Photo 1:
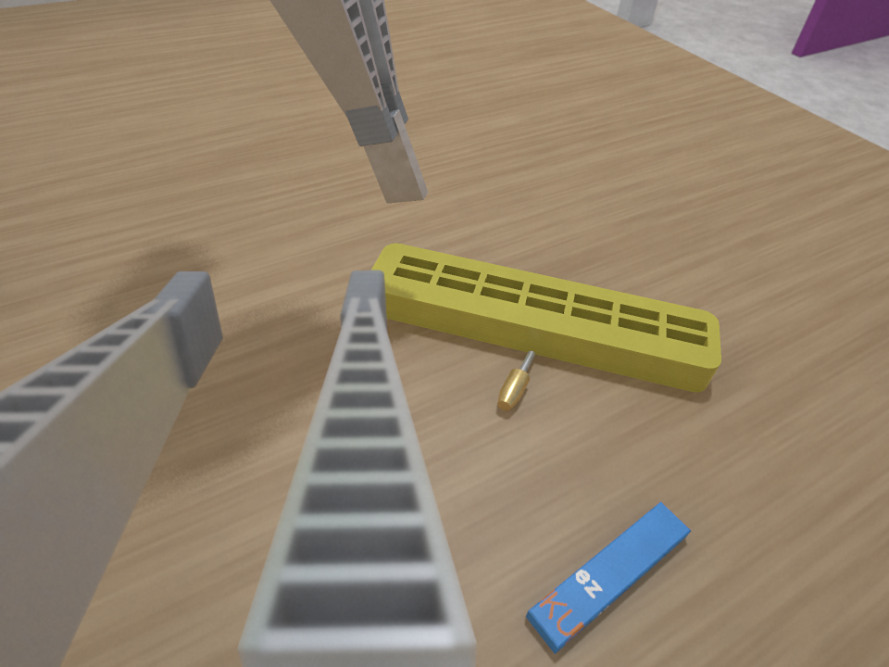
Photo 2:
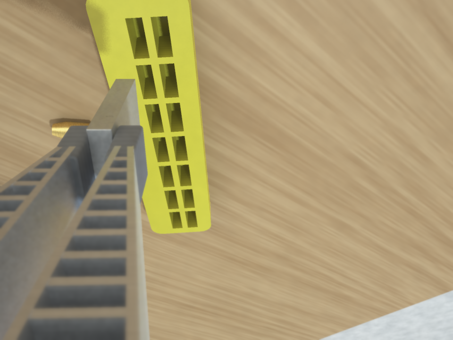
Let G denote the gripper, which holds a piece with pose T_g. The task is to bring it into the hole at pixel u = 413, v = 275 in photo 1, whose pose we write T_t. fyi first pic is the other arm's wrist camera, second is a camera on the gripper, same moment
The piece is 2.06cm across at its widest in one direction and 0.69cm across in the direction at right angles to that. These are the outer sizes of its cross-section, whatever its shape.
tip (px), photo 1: (407, 198)
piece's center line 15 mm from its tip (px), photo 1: (397, 171)
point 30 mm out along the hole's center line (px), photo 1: (414, 230)
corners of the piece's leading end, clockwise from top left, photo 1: (391, 196), (428, 192), (423, 200), (386, 203)
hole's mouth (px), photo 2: (137, 39)
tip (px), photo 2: (128, 105)
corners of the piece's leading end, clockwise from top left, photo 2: (115, 78), (135, 78), (140, 131), (122, 131)
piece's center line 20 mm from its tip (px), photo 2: (118, 128)
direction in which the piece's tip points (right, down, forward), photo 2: [-0.03, -0.51, 0.86]
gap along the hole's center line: 4.8 cm
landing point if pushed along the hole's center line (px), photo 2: (137, 31)
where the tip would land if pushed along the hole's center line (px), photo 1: (406, 272)

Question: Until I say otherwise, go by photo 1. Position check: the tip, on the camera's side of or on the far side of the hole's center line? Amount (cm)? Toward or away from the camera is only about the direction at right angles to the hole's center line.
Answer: 0.2 cm to the far side

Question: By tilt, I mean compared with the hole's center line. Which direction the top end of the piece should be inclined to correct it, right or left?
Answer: It should be inclined to the right.

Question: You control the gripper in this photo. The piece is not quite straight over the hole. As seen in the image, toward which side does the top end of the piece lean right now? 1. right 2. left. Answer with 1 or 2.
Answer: 2

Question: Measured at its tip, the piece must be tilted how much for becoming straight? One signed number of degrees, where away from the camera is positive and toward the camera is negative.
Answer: +5°
